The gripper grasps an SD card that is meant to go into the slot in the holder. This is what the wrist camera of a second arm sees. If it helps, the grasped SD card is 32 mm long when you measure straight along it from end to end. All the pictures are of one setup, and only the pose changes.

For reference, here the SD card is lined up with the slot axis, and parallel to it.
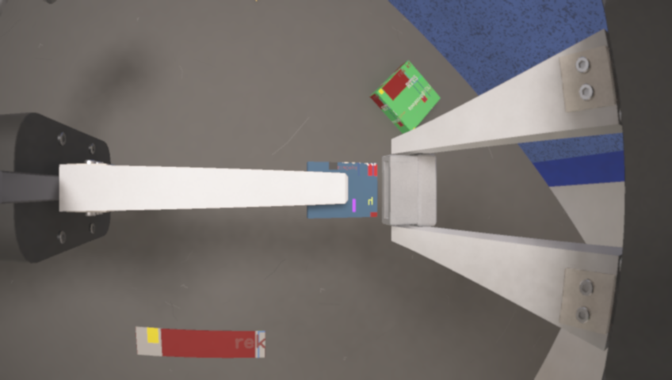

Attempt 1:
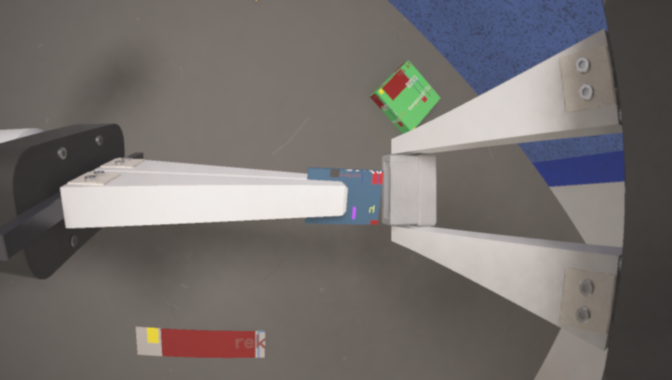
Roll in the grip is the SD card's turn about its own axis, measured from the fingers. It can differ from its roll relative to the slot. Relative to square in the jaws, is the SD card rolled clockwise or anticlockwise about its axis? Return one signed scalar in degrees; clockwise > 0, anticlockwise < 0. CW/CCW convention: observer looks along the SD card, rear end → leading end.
0

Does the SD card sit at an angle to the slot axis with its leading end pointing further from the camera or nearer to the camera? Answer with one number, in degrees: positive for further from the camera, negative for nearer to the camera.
-7

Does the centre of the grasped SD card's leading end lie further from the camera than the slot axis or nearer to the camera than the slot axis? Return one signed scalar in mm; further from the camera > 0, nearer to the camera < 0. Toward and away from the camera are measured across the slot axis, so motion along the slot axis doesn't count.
-6.5

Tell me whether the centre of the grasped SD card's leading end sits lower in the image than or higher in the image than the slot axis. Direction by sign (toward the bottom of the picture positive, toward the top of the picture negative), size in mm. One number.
3.4

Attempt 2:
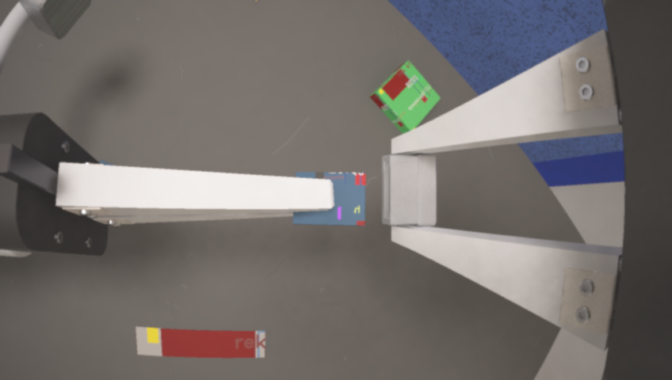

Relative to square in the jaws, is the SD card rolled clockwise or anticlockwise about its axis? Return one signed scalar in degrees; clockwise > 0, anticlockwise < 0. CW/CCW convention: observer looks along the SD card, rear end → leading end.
-2

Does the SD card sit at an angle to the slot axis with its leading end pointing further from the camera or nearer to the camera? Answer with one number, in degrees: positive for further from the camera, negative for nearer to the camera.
-22

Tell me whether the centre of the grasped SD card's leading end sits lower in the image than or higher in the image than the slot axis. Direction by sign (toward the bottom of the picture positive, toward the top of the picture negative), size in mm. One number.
4.2

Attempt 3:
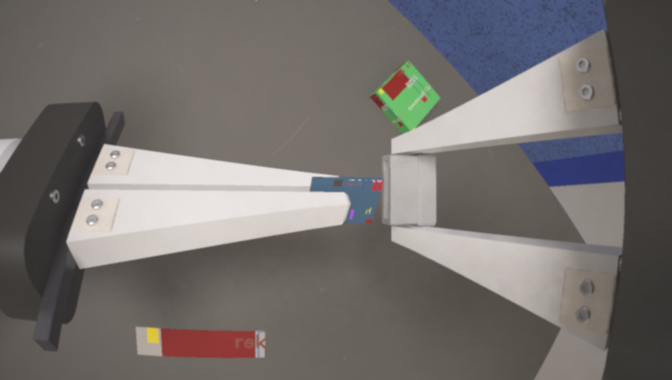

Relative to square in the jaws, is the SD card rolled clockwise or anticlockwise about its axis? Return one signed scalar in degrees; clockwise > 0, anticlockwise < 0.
-8

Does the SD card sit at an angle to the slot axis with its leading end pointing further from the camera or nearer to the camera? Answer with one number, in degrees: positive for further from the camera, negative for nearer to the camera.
0

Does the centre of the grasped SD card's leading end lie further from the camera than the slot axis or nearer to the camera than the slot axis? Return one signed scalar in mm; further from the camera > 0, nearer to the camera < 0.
1.6

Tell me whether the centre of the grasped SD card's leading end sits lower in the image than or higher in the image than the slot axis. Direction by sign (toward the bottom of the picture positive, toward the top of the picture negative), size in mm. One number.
5.0

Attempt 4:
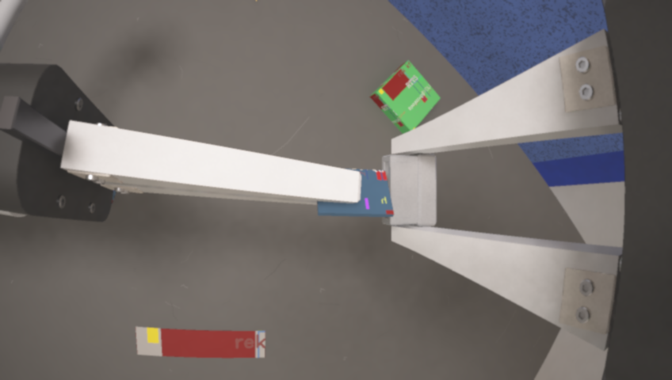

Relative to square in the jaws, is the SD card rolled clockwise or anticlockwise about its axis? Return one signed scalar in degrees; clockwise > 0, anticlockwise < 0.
-30

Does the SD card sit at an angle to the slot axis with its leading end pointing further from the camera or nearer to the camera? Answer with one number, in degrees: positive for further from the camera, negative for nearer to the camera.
-7

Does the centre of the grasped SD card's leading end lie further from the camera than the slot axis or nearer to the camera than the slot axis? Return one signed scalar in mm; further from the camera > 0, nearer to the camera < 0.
-6.0

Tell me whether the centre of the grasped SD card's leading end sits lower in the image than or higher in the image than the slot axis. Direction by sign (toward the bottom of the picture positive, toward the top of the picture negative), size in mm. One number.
1.3
